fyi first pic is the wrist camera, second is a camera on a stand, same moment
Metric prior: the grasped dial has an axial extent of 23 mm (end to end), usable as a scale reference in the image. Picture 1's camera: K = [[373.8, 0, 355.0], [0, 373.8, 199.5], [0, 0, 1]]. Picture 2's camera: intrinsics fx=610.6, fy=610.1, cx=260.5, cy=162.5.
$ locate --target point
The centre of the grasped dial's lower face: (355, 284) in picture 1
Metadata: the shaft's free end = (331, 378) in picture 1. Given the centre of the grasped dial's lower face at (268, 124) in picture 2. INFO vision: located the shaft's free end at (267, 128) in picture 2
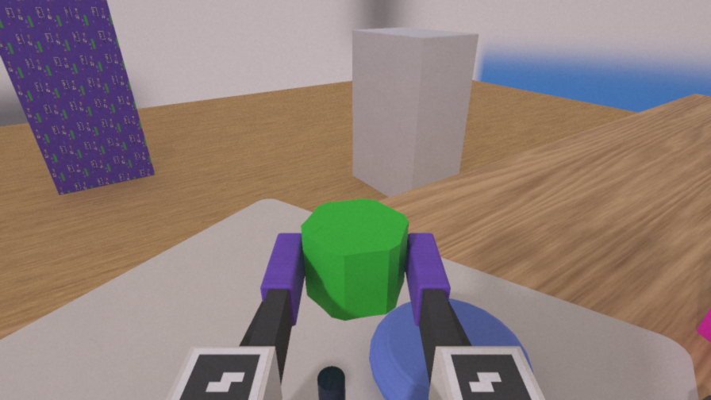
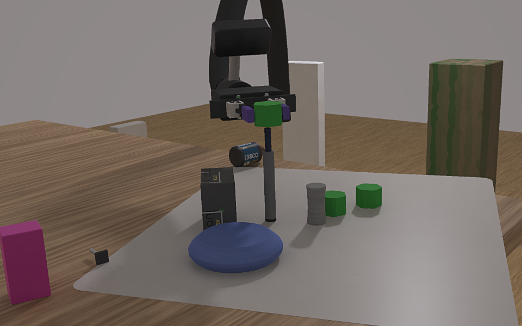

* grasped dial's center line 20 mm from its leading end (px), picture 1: (355, 232)
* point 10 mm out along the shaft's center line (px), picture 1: (330, 352)
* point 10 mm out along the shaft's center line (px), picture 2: (267, 119)
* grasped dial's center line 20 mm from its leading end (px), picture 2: (267, 106)
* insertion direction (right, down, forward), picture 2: [0.04, 0.97, 0.25]
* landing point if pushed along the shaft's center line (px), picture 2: (268, 133)
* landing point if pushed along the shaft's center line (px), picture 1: (355, 306)
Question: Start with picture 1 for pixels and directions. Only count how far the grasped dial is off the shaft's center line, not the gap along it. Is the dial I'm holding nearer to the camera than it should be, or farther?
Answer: It's farther than it should be.
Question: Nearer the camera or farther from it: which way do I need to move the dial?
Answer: Nearer the camera.
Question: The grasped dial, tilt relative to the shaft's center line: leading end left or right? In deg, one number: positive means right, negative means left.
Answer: 0
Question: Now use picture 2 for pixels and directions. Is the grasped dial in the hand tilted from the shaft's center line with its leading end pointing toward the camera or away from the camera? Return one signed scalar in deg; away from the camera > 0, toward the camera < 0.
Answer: 0
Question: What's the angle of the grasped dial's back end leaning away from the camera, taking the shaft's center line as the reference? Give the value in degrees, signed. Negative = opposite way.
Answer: 0
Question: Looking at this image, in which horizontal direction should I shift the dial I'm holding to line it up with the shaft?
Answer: To the left.
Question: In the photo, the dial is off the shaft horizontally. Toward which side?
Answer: The right side
